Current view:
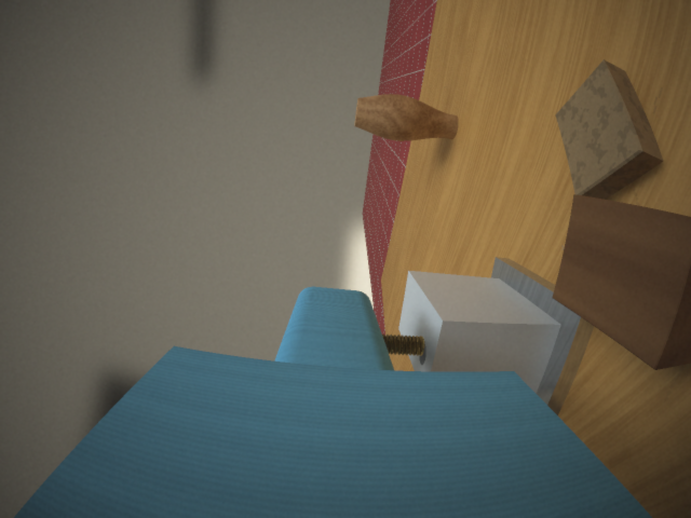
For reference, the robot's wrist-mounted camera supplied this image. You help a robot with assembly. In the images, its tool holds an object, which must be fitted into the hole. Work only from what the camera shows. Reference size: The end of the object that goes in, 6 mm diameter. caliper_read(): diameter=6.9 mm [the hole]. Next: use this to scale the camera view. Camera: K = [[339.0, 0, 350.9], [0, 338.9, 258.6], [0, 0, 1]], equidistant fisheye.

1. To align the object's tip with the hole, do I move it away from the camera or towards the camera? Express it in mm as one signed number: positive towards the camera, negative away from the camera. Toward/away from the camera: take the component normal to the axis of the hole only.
-2.8
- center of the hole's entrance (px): [422, 353]
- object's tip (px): [421, 346]
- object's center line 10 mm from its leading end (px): [388, 344]
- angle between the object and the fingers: 90 degrees
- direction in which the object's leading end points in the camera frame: [0.99, 0.09, 0.06]
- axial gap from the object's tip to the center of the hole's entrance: 1.2 mm
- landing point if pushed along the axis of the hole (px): [425, 346]
